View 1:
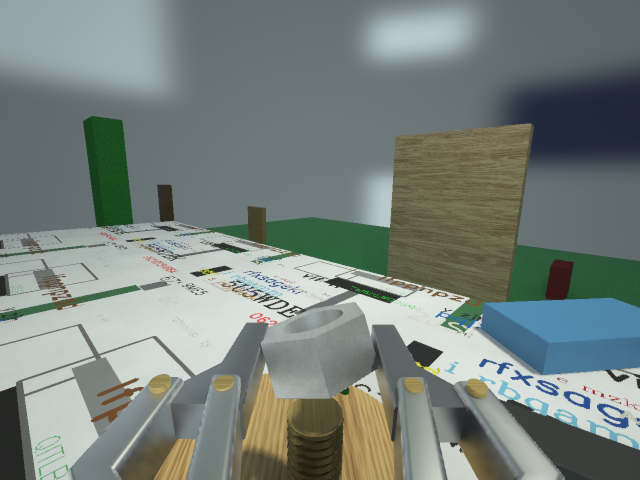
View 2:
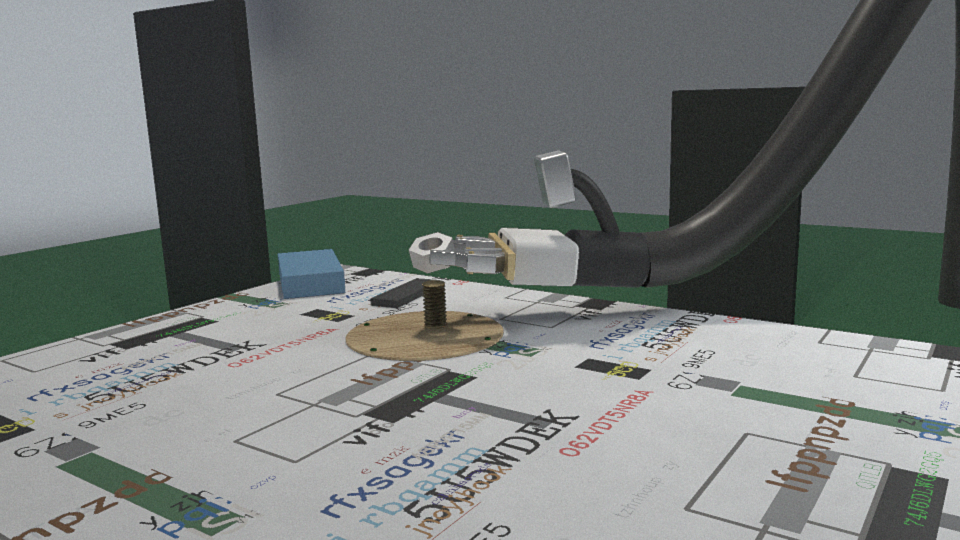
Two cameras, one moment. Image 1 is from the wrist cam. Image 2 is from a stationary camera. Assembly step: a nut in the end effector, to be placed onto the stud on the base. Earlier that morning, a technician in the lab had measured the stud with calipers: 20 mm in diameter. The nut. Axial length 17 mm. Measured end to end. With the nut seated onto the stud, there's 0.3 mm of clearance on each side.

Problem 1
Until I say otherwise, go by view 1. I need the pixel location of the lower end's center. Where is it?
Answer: (326,370)

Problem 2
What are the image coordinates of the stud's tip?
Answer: (315,411)

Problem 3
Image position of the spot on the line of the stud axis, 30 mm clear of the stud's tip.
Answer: (316,331)

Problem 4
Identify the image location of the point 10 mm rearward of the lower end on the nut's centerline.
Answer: (318,341)

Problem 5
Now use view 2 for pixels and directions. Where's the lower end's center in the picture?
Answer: (434,261)

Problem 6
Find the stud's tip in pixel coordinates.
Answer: (433,282)

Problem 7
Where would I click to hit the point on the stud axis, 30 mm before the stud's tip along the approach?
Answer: (432,247)

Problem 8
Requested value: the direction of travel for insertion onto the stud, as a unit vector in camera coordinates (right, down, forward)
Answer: [0.03, 0.97, 0.22]

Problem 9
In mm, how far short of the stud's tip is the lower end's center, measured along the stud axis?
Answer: 17.2 mm

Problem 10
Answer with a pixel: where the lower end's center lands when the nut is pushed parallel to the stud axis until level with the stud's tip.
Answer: (435,281)

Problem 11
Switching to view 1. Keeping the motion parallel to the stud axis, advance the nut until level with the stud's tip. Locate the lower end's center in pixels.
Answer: (325,415)

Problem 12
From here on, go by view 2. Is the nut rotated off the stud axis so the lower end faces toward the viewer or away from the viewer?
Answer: Away

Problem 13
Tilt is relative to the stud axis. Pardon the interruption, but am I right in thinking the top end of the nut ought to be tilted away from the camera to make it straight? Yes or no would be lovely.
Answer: Yes

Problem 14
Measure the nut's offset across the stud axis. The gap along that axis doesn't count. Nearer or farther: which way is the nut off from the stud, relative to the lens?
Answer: Farther

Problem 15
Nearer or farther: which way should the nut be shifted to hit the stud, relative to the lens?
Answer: Nearer

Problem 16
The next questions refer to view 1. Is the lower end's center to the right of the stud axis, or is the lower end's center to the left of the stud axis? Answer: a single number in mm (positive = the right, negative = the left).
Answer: +3.5

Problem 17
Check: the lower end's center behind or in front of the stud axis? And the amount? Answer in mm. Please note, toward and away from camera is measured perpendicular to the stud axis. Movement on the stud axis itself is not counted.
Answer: 2.0 mm in front

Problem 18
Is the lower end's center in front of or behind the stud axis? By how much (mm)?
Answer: 2.0 mm in front
